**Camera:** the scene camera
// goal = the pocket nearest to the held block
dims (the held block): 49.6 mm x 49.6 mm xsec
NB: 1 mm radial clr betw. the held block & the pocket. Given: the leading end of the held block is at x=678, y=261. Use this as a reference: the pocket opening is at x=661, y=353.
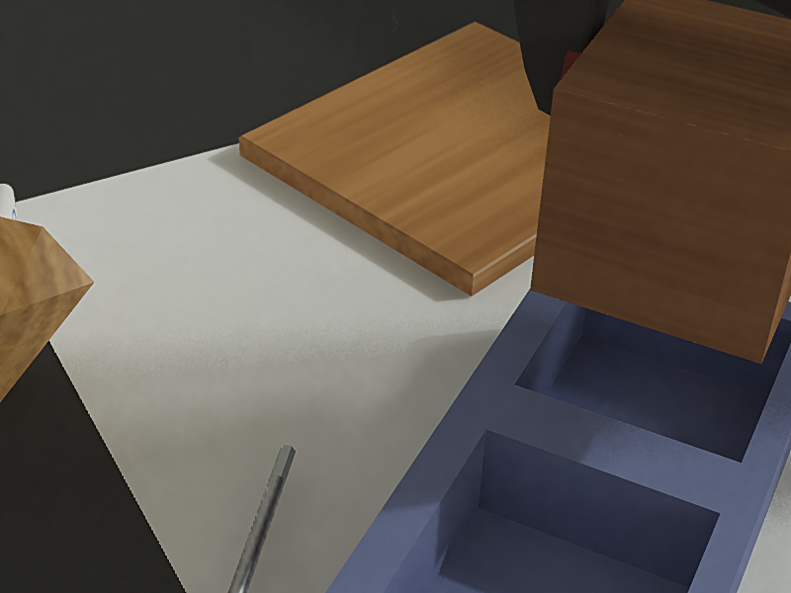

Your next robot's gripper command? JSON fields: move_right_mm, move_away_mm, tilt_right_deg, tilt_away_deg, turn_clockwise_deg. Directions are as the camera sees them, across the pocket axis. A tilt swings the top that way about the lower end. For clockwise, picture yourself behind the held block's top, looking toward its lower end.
{"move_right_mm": 0.3, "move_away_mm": -0.3, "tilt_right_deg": 0, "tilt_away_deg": 0, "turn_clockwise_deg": 0}

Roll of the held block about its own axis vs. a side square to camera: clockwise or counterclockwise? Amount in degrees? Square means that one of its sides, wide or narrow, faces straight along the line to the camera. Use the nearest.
10.4° clockwise

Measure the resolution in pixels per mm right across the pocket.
4.4

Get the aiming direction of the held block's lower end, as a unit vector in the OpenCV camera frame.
[-0.03, 0.78, 0.63]

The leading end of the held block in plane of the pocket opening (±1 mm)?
no

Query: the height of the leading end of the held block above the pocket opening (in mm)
26

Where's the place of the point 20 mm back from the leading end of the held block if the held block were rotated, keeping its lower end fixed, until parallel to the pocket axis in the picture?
x=693, y=185

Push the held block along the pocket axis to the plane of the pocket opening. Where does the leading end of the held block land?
x=659, y=352
